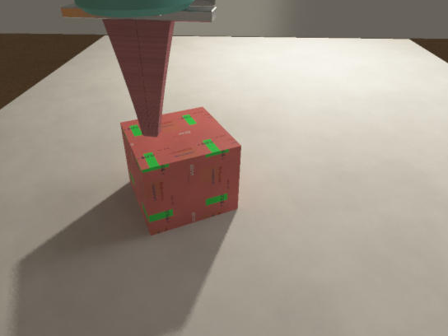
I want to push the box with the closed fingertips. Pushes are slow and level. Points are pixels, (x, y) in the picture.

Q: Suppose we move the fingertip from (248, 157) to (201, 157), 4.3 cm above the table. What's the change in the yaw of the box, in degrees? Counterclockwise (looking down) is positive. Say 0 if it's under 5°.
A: 0
